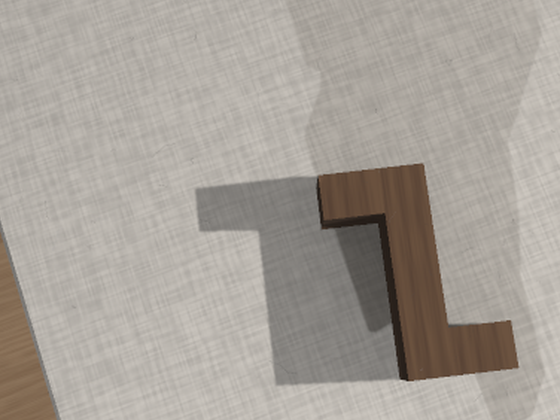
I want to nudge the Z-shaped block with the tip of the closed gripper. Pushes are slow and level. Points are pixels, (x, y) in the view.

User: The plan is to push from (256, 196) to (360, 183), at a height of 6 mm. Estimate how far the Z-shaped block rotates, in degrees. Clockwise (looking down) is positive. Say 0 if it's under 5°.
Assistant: 18
